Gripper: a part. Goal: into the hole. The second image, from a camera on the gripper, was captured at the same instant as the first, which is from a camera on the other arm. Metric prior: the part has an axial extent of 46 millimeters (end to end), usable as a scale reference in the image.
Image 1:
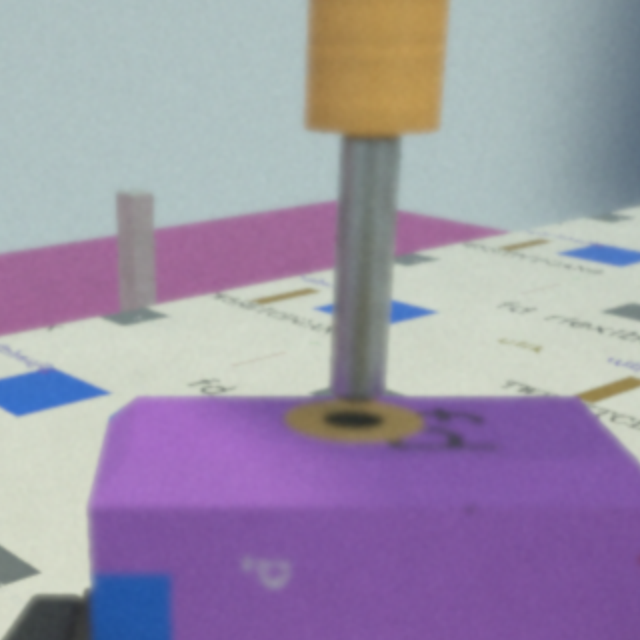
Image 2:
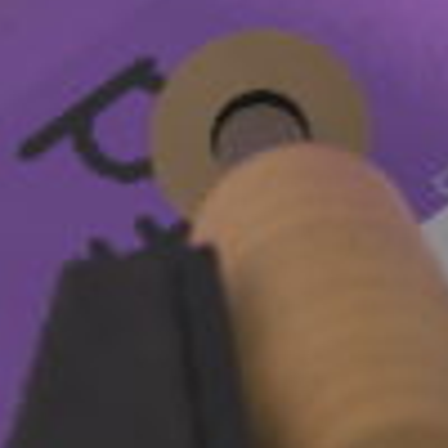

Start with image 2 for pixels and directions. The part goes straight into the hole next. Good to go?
Yes. It's lined up and straight, so guide it straight in.
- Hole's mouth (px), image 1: [353, 420]
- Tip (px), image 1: [356, 397]
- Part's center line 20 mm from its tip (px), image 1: [373, 95]
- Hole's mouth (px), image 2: [260, 138]
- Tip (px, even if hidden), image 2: [259, 145]
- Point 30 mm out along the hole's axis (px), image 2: [341, 336]
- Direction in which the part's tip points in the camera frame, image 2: [0.01, -0.27, 0.96]
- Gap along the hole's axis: 1.8 mm
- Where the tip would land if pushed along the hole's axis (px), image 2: [256, 136]
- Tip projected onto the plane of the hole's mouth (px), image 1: [355, 421]
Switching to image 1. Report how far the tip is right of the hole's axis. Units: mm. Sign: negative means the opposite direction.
0.1
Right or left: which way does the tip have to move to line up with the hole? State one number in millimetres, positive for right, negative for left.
-0.1
